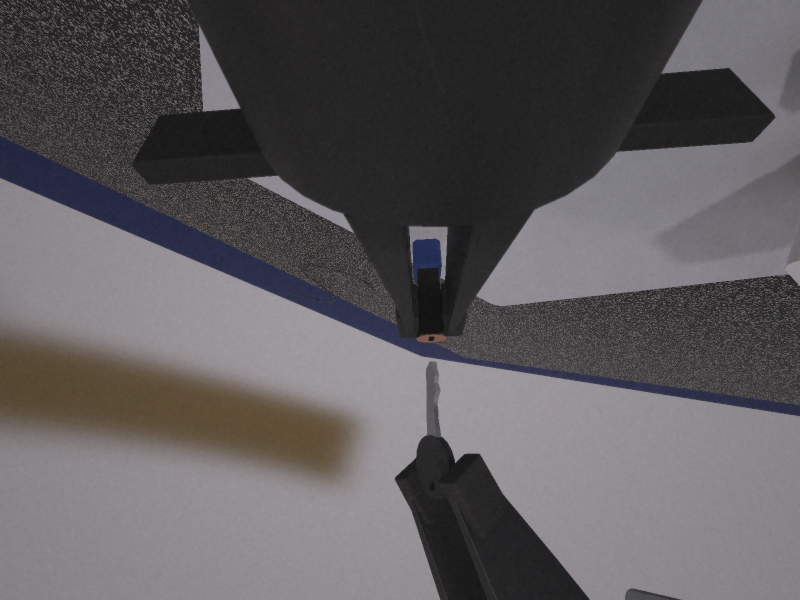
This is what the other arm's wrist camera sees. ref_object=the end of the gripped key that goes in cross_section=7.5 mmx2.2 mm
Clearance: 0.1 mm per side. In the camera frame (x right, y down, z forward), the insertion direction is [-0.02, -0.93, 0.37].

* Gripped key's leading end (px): [432, 361]
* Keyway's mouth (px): [431, 338]
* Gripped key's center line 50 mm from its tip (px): [435, 489]
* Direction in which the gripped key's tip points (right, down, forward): [0.01, -0.97, 0.25]
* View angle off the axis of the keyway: 75 degrees
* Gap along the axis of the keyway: 9.8 mm
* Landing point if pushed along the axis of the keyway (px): [431, 339]
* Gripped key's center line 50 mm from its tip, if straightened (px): [441, 492]
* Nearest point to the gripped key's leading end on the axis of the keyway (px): [432, 360]
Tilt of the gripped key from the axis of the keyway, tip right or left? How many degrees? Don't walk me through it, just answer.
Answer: Right, 3 degrees
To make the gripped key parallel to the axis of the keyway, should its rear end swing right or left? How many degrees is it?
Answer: Right, 3 degrees
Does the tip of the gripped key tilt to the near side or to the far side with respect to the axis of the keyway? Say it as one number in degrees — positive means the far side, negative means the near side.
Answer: -7
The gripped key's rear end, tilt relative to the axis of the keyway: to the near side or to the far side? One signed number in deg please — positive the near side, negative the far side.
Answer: -7
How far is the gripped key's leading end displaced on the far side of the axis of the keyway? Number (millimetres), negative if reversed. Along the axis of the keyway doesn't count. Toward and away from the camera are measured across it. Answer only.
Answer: 2.0
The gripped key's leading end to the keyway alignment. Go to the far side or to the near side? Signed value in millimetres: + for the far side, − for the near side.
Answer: -2.0
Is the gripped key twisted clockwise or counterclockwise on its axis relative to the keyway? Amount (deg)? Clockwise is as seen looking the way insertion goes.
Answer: Unclear from this view: probably between 42 degrees clockwise and 14 degrees clockwise. A closer look or another angle would help.
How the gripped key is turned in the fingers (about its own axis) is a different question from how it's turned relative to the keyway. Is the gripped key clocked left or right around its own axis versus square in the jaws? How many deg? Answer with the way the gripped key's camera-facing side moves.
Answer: Unclear from this view: probably between 8 degrees left and 20 degrees right. A closer look or another angle would help.
